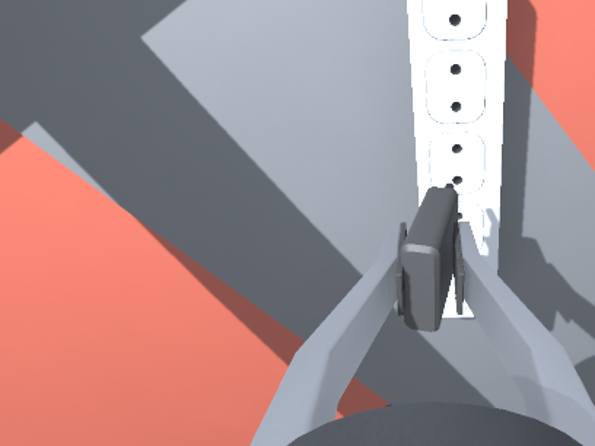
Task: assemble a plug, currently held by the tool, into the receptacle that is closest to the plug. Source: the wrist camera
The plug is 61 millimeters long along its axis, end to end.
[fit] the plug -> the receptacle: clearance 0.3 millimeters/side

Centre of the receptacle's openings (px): (457, 164)
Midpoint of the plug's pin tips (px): (449, 203)
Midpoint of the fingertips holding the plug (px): (429, 240)
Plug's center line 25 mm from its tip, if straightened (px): (452, 233)
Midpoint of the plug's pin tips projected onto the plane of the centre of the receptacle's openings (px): (446, 170)

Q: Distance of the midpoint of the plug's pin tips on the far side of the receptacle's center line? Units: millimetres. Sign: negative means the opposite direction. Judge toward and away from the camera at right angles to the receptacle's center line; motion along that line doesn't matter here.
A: +2.7

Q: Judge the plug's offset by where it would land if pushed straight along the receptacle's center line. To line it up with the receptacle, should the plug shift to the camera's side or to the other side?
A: the camera's side

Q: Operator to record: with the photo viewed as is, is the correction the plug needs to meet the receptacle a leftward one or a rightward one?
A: Rightward

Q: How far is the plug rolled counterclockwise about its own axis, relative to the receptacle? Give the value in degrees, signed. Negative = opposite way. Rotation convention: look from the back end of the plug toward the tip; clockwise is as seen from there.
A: -2

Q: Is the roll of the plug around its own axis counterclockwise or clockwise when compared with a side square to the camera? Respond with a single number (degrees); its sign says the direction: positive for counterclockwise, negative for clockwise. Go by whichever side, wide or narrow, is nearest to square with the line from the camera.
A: +15

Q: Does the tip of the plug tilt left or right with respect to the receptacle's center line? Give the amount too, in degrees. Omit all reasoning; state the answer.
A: Right, 13 deg
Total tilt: 13 deg
